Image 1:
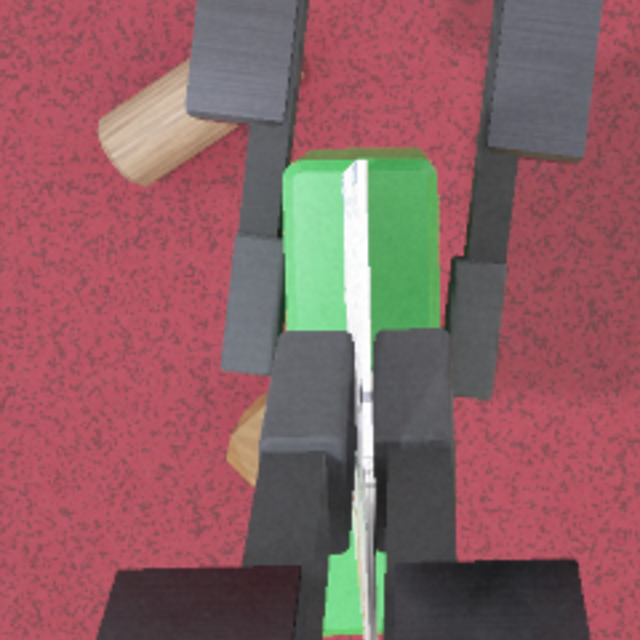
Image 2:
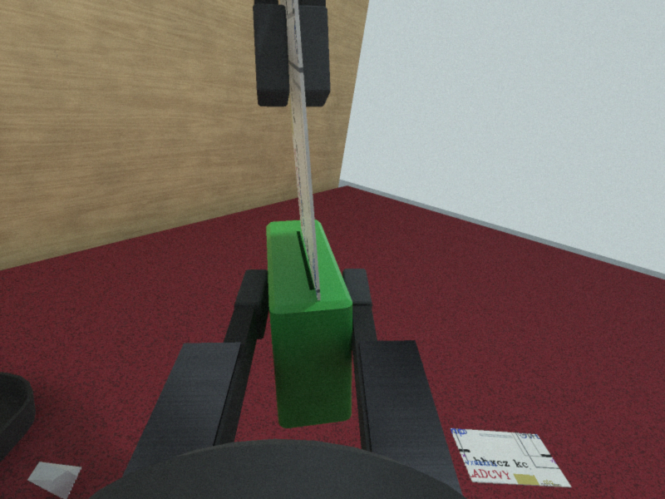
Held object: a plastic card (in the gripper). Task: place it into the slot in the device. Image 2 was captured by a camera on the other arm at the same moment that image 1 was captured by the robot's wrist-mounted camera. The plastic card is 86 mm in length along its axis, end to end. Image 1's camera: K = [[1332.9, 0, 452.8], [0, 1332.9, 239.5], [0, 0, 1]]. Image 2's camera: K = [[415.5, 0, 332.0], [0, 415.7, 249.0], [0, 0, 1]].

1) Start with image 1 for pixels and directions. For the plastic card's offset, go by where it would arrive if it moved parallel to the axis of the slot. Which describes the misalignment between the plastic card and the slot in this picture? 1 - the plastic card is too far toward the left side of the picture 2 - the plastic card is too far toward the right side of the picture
1

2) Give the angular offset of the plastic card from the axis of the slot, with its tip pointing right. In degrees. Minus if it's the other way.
-3

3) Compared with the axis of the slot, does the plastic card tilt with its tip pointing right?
No

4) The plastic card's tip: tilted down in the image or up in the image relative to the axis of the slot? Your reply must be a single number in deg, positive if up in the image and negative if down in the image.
-4

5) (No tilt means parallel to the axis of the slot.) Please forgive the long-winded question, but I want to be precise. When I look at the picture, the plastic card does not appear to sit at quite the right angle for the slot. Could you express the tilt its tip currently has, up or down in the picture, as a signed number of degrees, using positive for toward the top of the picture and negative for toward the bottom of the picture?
-4°

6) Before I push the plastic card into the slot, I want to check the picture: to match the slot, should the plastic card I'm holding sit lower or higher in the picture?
lower

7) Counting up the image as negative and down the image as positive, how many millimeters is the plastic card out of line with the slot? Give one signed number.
-7.8 mm
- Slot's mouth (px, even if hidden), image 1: [359, 383]
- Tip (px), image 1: [349, 339]
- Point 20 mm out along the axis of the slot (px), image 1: [356, 412]
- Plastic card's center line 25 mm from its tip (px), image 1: [353, 358]
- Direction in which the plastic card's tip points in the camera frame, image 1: [-0.10, -0.03, 0.99]
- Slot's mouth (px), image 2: [304, 255]
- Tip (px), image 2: [309, 258]
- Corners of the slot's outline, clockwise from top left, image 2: [296, 231], [300, 231], [314, 288], [309, 289]
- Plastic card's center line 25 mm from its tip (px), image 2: [303, 192]
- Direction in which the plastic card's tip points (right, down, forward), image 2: [0.05, 0.88, 0.46]
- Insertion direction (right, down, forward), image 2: [0.01, 0.92, 0.39]
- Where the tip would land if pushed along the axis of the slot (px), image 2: [309, 264]
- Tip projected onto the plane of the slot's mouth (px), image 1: [350, 337]
